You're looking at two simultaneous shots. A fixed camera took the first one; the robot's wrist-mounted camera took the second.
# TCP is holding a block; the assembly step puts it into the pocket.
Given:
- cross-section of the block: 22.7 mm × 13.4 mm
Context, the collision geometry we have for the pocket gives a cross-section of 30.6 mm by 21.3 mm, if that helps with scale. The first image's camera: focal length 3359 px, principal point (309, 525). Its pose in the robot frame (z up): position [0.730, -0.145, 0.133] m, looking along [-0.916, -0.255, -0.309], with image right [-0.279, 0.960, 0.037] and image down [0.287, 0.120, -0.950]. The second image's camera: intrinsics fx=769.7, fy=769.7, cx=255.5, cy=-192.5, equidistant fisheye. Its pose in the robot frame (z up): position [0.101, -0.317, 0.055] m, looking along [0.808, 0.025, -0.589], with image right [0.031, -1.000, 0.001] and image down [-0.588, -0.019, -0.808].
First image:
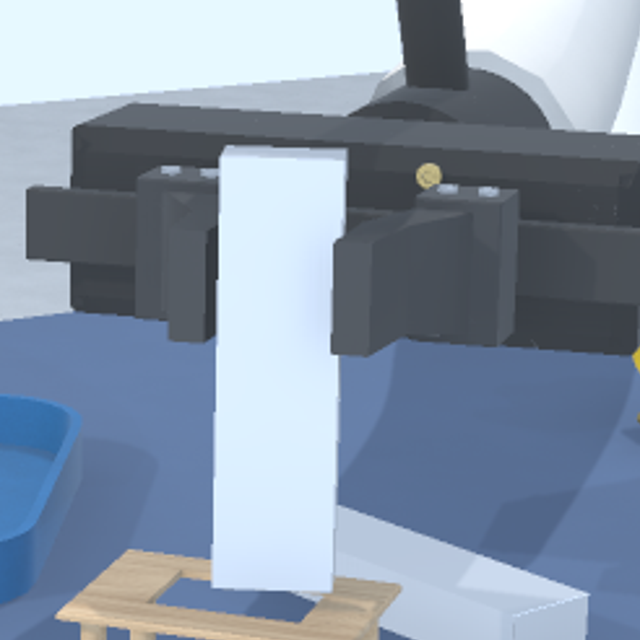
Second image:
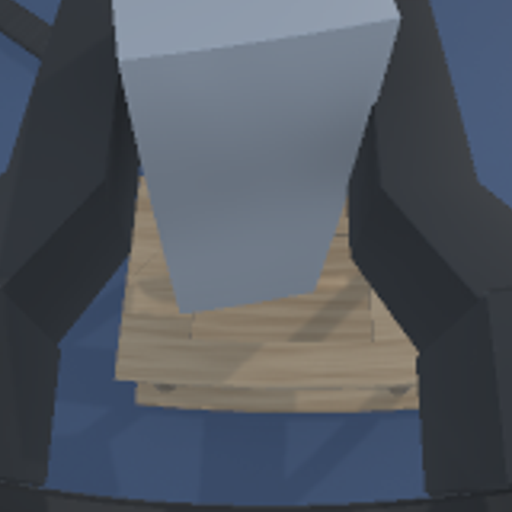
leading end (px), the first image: (273, 581)
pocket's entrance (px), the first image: (239, 595)
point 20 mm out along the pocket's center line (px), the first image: (242, 497)
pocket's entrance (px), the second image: (282, 287)
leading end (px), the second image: (240, 268)
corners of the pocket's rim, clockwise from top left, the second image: (199, 230), (367, 233), (372, 341), (190, 339)
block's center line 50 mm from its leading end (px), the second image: (243, 146)
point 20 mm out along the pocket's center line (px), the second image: (286, 247)
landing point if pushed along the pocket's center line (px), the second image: (240, 277)
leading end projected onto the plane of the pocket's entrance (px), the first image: (273, 603)

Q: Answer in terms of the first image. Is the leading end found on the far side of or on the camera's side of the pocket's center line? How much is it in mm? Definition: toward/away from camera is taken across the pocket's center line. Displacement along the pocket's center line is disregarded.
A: camera's side, 3.8 mm

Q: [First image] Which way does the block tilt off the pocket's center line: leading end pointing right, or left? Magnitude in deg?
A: right, 1°

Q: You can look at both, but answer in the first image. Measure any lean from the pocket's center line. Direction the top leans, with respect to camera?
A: Away from the camera.

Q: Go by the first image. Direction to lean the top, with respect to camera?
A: Toward the camera.

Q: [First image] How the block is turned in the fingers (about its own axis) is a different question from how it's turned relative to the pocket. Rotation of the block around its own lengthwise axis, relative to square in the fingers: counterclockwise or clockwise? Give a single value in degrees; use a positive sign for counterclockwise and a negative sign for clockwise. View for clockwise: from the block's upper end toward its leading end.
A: 12

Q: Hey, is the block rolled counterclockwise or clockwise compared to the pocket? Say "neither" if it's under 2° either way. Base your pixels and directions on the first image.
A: counterclockwise

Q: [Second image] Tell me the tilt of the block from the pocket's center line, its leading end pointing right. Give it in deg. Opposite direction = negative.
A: -1

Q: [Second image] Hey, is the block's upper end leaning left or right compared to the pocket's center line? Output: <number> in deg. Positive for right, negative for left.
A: 1
